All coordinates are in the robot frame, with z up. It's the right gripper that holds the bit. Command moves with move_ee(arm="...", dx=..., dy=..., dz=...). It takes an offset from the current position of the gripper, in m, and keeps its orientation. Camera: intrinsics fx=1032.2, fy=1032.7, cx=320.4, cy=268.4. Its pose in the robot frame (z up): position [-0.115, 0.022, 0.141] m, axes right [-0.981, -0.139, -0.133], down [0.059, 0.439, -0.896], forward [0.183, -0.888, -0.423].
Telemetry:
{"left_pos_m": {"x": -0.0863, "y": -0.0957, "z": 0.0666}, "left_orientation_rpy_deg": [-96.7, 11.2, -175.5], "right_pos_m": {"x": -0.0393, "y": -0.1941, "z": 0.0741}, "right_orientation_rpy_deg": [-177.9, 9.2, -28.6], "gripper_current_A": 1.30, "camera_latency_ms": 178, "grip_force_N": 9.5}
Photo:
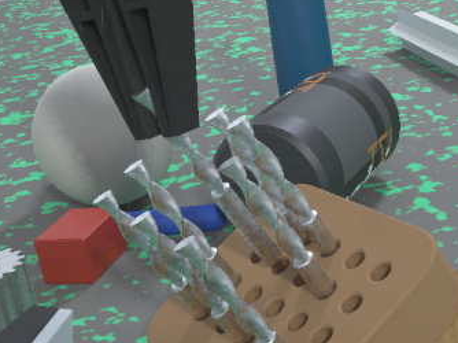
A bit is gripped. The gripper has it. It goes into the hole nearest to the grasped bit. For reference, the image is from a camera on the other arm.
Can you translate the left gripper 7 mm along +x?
move_ee(arm="left", dx=0.0070, dy=0.0000, dz=0.0000)
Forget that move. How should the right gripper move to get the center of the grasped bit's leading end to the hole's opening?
move_ee(arm="right", dx=-0.0008, dy=-0.0007, dz=-0.0022)
